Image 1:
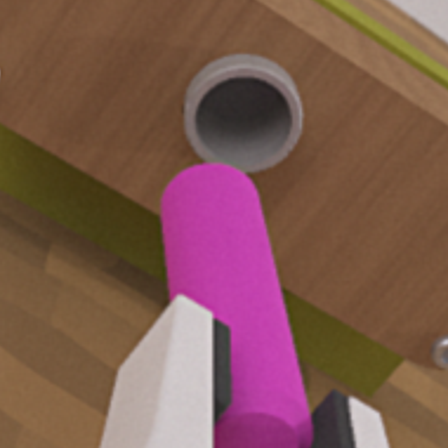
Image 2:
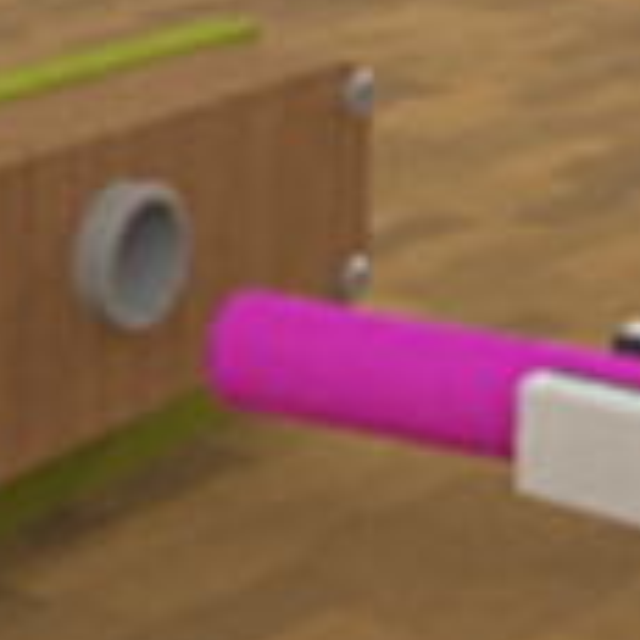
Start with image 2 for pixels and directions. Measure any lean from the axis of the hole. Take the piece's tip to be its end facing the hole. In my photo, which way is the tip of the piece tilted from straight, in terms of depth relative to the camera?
Toward the camera
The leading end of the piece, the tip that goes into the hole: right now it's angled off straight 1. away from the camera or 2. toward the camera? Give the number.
2
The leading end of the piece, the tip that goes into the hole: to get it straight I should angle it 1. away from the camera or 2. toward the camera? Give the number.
1
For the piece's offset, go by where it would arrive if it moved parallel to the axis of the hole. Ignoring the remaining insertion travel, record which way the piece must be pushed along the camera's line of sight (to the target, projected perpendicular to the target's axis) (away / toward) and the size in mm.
Toward, 2.5 mm
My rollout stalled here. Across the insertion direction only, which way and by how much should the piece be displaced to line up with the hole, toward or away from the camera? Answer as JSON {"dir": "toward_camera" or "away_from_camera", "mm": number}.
{"dir": "toward_camera", "mm": 2.5}
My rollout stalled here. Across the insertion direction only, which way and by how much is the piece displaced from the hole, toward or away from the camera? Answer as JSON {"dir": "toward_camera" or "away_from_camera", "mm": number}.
{"dir": "away_from_camera", "mm": 2.5}
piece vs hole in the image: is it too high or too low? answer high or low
low
